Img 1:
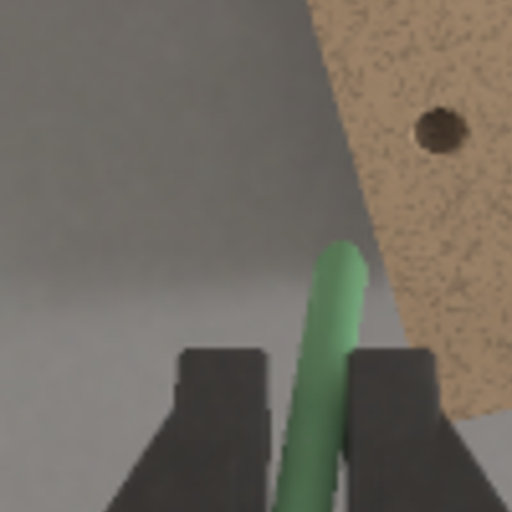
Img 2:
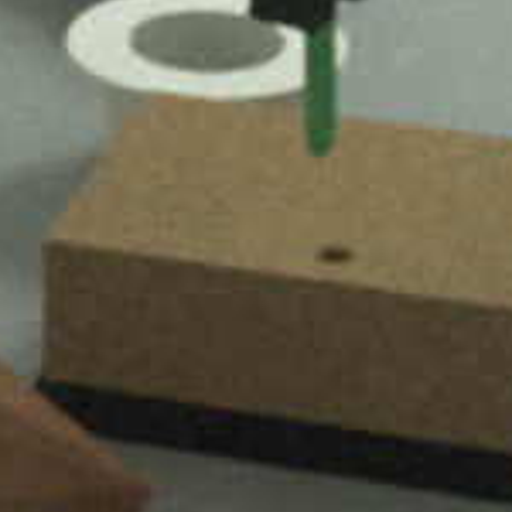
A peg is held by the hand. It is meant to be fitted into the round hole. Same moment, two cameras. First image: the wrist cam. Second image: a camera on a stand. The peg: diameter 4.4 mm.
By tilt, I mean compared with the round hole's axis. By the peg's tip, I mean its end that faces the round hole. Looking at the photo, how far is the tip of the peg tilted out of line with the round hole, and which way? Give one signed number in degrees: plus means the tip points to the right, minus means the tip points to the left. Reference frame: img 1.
5°

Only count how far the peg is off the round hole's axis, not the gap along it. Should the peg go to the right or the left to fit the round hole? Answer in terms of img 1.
It should go to the right.

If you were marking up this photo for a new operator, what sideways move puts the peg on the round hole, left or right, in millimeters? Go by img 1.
Right, 9.3 mm

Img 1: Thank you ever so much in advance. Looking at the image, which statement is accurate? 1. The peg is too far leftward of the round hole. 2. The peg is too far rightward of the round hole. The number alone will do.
1
